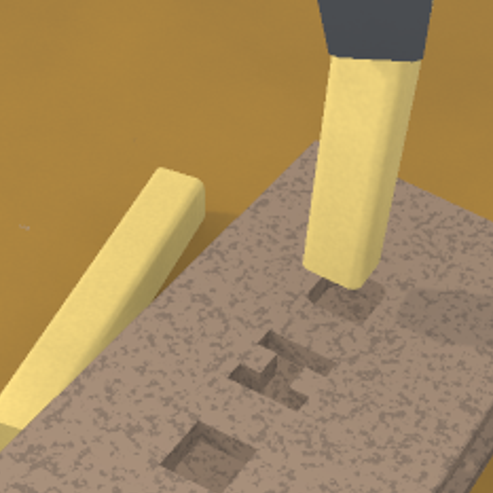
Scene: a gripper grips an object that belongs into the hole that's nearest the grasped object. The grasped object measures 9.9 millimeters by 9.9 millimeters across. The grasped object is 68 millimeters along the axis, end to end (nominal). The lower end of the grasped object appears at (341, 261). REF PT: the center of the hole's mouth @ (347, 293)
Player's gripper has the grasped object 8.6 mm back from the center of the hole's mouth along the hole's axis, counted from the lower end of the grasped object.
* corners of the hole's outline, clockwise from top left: (335, 262), (391, 288), (360, 326), (302, 298)
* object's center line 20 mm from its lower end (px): (360, 151)
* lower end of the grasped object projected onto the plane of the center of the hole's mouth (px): (337, 302)
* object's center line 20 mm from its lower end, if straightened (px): (352, 153)

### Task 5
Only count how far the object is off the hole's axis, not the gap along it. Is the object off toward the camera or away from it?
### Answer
toward

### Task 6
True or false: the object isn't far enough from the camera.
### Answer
True

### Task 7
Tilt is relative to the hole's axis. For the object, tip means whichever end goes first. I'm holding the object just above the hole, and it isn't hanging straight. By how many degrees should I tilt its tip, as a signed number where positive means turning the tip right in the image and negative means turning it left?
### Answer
3°

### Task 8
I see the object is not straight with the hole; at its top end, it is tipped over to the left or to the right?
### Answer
It is tipped to the right.

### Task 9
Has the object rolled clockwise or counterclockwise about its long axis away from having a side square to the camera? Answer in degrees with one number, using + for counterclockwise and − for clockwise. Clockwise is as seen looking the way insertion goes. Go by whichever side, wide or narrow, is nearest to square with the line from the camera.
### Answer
-19

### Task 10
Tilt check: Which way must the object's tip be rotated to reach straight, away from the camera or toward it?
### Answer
The tip must be rotated 2° away from the camera.

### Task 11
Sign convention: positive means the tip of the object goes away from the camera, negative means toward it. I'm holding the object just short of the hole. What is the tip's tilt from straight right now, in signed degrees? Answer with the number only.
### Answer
-2
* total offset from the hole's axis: 2.8 mm
